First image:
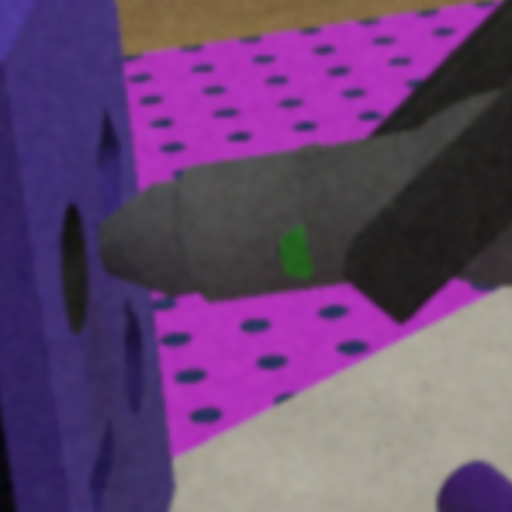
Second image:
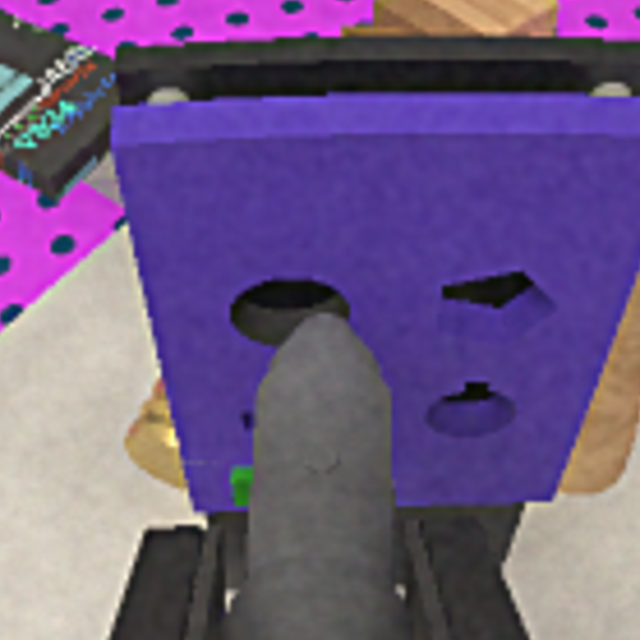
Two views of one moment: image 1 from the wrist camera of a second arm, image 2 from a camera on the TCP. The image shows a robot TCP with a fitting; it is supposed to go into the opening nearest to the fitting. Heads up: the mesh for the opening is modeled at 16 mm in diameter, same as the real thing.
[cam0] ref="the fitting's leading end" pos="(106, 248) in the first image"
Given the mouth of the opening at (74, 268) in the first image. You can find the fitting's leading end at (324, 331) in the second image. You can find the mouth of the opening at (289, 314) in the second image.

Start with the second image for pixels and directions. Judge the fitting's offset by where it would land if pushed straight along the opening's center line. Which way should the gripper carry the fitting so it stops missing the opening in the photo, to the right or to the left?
It should carry it to the left.
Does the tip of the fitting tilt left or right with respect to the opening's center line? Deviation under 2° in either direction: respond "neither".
right
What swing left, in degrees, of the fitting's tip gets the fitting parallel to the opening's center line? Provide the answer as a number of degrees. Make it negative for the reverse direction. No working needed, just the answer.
+3
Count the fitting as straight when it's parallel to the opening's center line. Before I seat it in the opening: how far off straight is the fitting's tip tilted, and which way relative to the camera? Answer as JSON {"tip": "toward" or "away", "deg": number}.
{"tip": "away", "deg": 8}
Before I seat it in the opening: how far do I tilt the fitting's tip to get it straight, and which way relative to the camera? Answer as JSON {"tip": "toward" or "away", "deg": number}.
{"tip": "toward", "deg": 8}
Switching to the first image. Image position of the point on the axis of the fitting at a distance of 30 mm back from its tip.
(348, 212)
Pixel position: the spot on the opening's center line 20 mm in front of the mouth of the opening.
(241, 262)
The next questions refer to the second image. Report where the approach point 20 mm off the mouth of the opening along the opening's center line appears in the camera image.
(293, 445)
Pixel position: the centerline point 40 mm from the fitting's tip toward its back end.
(318, 597)
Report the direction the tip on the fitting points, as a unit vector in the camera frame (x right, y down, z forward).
[0.05, -0.85, 0.53]
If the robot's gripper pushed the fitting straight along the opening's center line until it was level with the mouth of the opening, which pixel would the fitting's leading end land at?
(323, 311)
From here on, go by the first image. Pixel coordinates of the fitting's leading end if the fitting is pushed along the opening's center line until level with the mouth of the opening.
(80, 249)
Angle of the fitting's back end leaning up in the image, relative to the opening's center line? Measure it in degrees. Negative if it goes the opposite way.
+6
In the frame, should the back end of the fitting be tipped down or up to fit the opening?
down
